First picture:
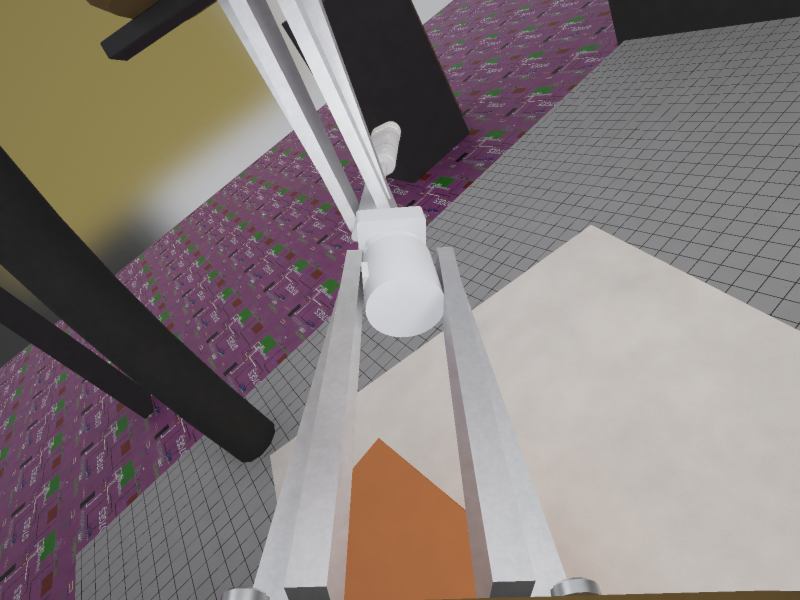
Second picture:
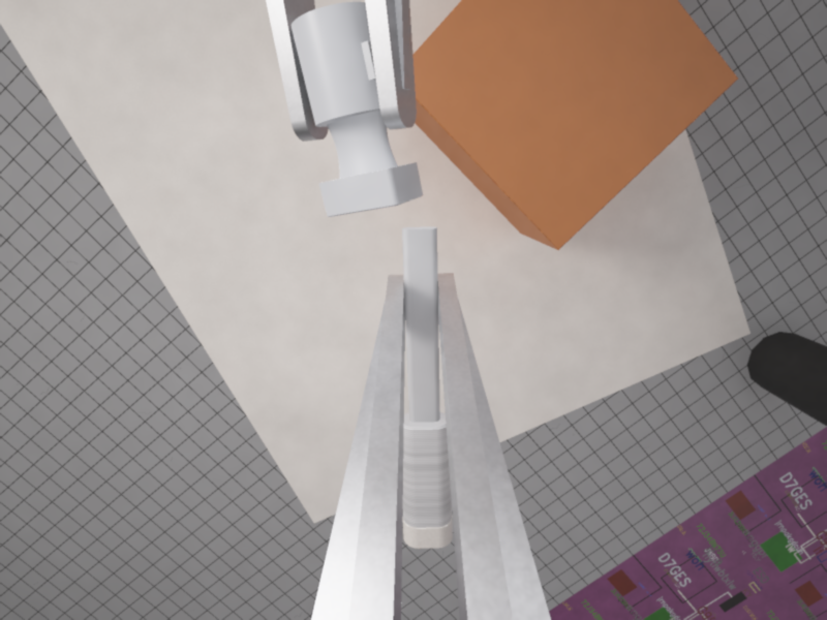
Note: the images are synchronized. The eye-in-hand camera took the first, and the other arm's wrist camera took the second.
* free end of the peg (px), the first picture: (363, 234)
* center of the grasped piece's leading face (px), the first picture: (389, 229)
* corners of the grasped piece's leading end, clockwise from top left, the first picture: (355, 210), (421, 205), (421, 247), (359, 252)
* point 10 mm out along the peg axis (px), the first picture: (359, 250)
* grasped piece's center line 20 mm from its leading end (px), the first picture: (396, 261)
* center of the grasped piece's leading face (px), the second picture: (375, 206)
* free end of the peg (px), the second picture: (419, 228)
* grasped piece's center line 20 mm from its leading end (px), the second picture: (357, 122)
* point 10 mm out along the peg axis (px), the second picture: (418, 187)
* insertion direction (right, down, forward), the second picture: [0.03, 0.95, 0.32]
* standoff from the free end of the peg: 0.57 cm
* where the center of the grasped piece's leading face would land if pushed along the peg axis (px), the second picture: (377, 229)
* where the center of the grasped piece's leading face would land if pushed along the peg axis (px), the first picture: (390, 220)

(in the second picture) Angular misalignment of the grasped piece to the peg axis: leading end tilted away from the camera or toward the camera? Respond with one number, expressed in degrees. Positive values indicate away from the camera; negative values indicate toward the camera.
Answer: -2

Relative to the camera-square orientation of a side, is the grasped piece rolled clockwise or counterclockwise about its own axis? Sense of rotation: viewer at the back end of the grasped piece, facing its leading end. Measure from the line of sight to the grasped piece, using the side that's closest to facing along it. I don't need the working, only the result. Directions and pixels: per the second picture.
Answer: clockwise

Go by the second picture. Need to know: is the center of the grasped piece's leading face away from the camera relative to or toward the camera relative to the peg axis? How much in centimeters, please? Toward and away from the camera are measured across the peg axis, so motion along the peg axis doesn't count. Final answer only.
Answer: 0.01 cm toward

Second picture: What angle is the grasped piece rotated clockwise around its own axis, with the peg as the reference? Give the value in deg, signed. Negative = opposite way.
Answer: +25

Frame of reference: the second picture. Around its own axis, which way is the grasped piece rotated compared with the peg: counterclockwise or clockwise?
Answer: clockwise

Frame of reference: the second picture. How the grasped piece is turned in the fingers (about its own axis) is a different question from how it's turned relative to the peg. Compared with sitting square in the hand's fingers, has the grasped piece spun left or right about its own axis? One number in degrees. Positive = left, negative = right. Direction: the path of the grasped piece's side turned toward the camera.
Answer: 0

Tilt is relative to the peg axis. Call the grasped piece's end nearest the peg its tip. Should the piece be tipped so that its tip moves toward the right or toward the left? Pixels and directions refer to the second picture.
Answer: Its tip should move toward the left.

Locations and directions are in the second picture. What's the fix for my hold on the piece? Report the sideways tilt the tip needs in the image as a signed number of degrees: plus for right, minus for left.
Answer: -10°

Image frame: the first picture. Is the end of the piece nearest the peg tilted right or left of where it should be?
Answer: left

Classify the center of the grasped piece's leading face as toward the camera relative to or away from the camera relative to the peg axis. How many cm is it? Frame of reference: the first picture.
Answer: 0.70 cm toward
